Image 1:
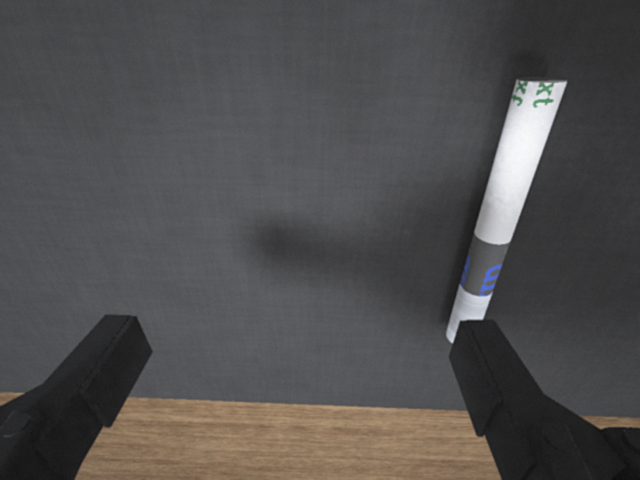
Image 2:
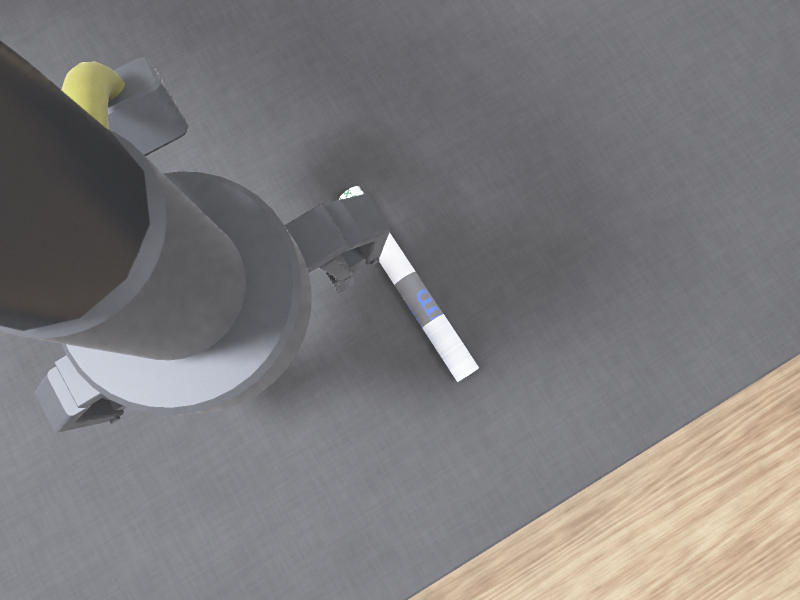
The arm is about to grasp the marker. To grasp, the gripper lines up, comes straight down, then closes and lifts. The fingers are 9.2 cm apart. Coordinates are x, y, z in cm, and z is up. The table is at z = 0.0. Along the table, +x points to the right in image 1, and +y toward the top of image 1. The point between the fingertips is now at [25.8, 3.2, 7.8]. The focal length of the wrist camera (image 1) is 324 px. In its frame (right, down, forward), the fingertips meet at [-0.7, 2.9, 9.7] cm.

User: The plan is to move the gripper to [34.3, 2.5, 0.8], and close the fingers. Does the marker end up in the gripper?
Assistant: Yes
